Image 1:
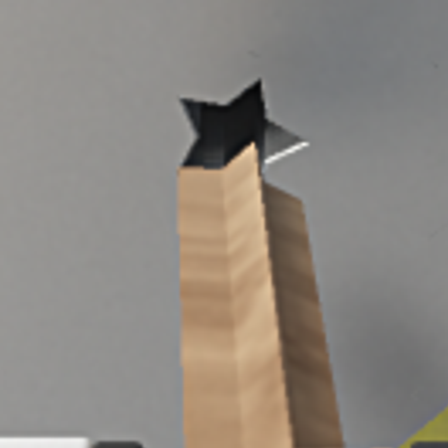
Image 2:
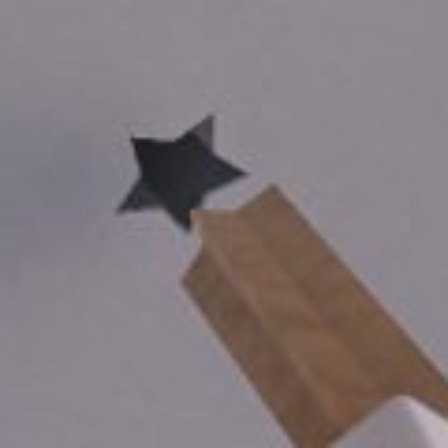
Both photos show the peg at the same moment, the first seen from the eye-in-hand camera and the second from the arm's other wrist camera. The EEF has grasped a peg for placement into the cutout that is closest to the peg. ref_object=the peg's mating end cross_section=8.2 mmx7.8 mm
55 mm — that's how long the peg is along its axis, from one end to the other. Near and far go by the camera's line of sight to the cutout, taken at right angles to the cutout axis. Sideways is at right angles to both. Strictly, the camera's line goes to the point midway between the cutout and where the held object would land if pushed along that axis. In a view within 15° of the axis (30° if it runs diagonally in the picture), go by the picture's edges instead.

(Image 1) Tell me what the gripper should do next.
Tilt the peg's rear end 3° to the left, pivoting on its leading end. Turn it 3° clockwise, as seen from its rear end. Then guide it straight in.
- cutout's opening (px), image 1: [236, 139]
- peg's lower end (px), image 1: [233, 202]
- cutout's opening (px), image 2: [179, 174]
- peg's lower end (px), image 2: [242, 244]
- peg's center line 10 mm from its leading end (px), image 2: [307, 326]
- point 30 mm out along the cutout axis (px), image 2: [413, 429]
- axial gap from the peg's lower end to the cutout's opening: 10 mm
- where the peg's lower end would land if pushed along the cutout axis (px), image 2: [178, 174]
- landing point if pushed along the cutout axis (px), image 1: [236, 139]
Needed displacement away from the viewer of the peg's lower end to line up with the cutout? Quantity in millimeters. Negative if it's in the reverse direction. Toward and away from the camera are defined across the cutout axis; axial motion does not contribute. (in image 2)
0
